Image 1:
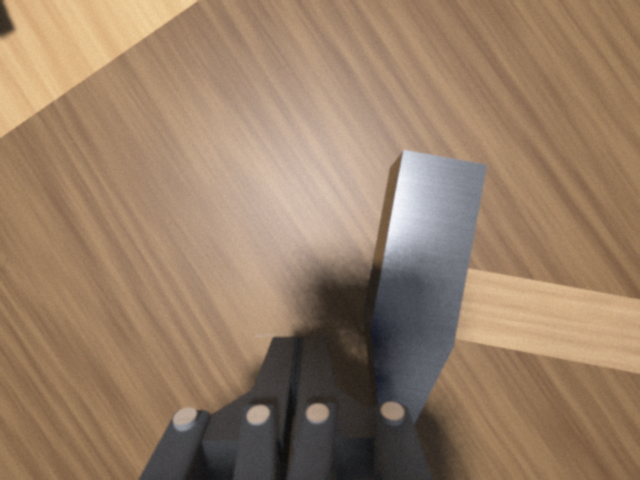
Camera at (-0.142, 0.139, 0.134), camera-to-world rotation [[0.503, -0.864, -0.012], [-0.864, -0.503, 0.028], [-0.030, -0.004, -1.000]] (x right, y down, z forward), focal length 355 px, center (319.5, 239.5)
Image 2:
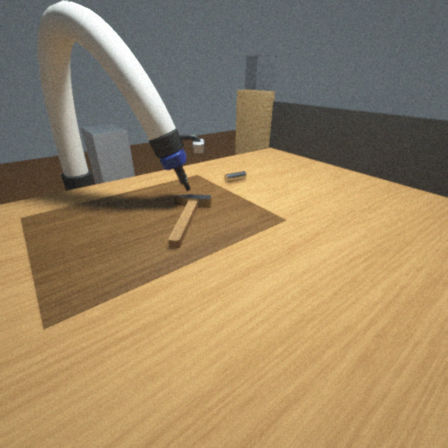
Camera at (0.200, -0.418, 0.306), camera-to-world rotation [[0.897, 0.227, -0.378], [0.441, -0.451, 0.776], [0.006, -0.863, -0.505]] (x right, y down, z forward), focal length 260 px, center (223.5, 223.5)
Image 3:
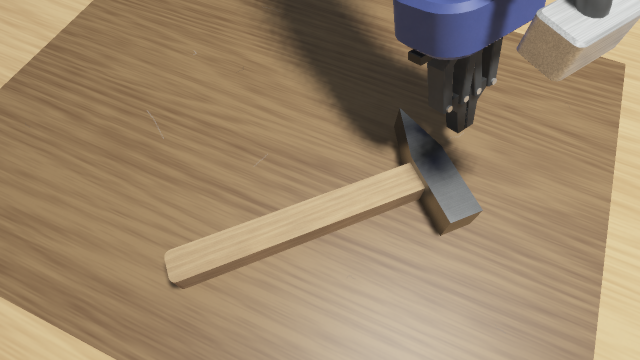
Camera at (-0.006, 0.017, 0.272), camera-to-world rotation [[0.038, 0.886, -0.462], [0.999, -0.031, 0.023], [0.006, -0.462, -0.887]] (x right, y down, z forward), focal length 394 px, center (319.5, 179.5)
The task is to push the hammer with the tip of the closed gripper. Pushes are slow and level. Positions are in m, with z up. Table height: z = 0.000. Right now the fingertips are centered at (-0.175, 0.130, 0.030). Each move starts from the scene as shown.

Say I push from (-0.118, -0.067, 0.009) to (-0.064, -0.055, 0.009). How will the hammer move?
It slides, and turns counterclockwise by about 10° (seen from above).

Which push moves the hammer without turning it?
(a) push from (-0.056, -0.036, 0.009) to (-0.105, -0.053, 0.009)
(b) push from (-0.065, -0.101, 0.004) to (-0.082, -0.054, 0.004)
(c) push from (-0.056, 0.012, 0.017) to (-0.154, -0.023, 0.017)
(b)

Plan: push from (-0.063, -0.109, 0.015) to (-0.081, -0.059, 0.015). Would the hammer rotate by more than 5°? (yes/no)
no
